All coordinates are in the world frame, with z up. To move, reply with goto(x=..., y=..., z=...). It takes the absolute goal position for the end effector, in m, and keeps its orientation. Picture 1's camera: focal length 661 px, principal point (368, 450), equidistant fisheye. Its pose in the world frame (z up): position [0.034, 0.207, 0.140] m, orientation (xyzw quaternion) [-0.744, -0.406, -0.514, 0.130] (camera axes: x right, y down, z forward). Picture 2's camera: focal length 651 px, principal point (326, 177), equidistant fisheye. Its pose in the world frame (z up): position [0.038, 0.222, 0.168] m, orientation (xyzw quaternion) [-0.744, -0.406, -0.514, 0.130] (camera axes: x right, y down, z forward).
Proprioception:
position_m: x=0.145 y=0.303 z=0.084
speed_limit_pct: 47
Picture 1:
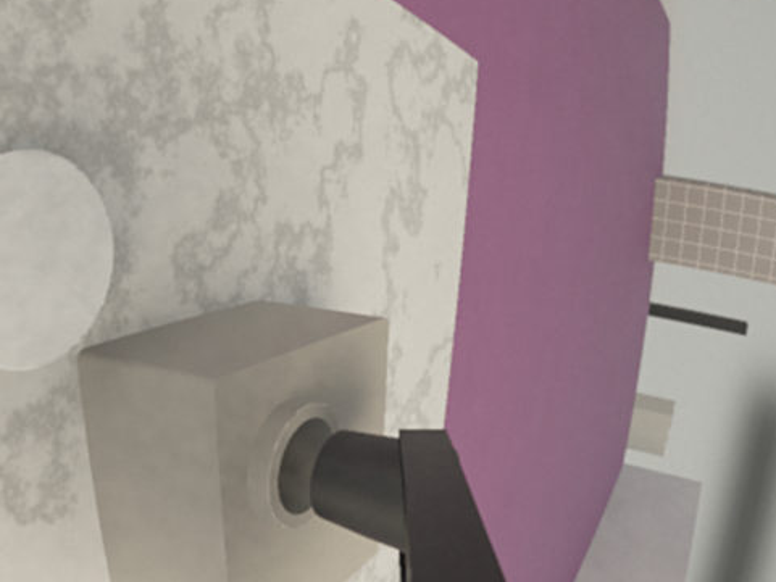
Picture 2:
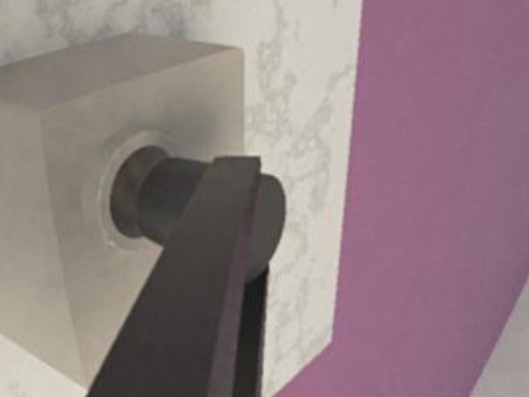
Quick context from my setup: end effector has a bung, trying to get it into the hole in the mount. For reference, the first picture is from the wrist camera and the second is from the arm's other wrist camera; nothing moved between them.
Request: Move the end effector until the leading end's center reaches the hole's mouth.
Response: goto(x=0.145, y=0.303, z=0.076)
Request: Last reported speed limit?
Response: 47%
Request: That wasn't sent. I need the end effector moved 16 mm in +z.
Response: goto(x=0.145, y=0.303, z=0.100)
